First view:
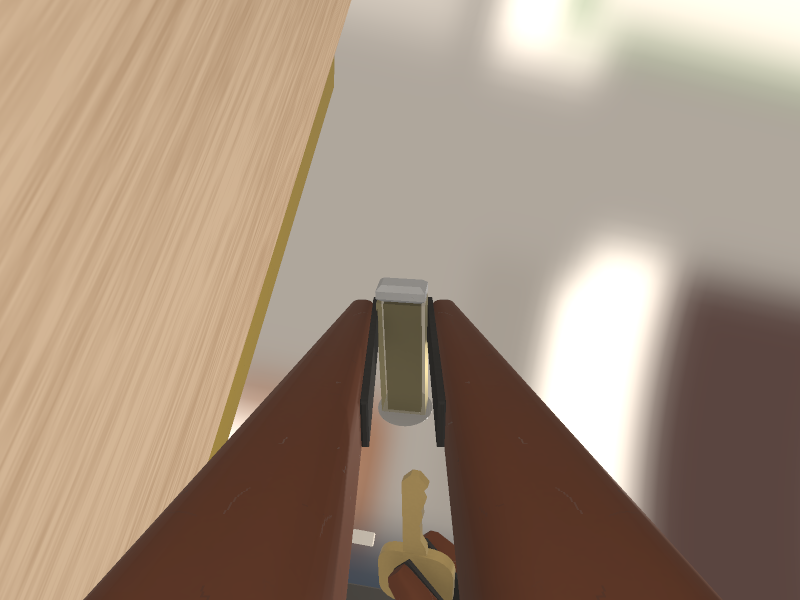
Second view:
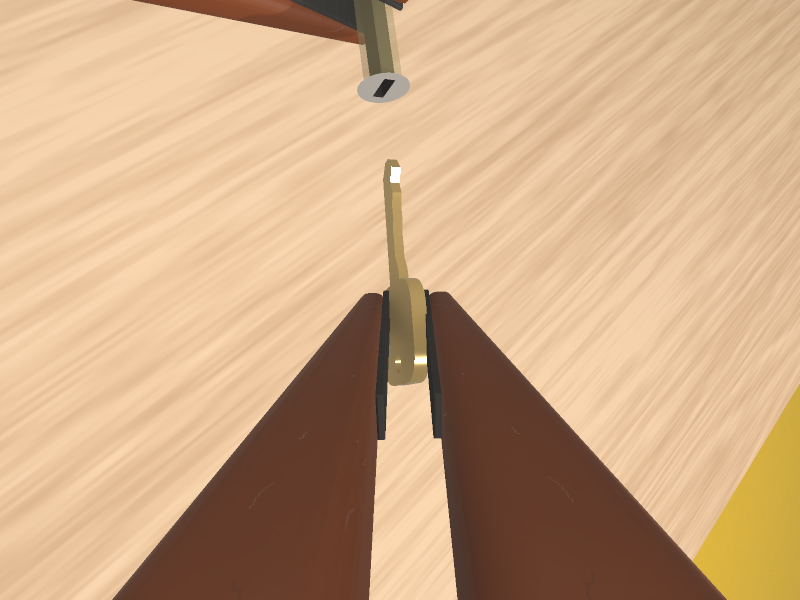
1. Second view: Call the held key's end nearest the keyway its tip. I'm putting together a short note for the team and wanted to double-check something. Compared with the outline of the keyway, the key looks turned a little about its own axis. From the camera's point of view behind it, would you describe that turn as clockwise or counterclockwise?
Counterclockwise

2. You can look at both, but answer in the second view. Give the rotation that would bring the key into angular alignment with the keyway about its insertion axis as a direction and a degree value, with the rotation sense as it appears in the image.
clockwise 7 deg

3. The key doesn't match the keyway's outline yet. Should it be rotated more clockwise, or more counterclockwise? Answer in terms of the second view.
It should be rotated more clockwise.

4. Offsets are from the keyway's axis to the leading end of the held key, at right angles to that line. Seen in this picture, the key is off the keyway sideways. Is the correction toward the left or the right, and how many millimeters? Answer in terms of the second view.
Toward the right, 0.6 mm

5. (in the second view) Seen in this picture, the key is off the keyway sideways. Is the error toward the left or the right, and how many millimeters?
Toward the left, 0.6 mm

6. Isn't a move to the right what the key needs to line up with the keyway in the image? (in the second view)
Yes

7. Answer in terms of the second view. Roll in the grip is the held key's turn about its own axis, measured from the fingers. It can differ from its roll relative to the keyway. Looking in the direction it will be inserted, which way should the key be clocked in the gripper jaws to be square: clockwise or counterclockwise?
Counterclockwise

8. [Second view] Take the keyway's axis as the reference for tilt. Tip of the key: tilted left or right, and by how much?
Right by 3°

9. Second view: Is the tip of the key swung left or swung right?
It's swung right.

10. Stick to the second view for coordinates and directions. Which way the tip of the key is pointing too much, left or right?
It points too much to the right.

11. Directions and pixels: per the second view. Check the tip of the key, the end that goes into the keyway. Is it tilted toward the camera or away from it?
Away from it

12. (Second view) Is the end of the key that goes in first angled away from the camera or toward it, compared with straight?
away

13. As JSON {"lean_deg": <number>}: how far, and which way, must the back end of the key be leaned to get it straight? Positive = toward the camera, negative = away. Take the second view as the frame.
{"lean_deg": -2}

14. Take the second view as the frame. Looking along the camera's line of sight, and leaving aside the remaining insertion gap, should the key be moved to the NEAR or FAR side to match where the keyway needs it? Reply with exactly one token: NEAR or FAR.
FAR

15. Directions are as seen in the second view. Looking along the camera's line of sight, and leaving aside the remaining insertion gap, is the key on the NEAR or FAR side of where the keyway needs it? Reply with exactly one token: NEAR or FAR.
NEAR

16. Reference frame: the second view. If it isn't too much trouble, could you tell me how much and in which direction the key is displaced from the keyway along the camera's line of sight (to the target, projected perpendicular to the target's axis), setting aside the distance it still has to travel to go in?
3.3 mm toward the camera
